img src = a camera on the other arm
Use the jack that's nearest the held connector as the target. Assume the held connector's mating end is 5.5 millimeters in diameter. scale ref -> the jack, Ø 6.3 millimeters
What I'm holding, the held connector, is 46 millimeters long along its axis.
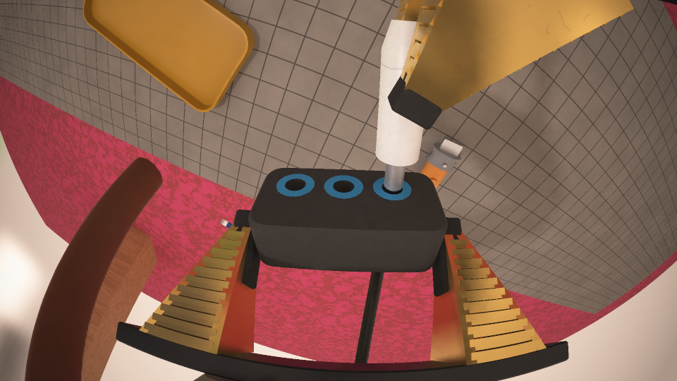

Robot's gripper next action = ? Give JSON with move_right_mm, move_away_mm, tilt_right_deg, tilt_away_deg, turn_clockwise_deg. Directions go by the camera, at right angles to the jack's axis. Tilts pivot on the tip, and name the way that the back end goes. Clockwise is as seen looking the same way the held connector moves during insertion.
{"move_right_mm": -0.1, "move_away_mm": 0.2, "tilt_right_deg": 1, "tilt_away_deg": 1, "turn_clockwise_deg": 0}

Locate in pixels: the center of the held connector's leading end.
[392, 187]

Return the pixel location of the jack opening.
[392, 188]

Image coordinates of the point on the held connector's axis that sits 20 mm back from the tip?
[400, 123]

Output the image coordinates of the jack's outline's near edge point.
[391, 194]

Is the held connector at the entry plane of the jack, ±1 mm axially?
yes

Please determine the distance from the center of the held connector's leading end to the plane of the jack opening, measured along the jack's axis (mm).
0.4

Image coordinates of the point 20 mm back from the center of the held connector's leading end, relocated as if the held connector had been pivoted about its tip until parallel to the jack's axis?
[401, 123]

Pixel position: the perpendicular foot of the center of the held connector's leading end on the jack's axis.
[392, 186]

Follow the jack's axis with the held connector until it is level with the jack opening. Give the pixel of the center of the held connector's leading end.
[392, 188]
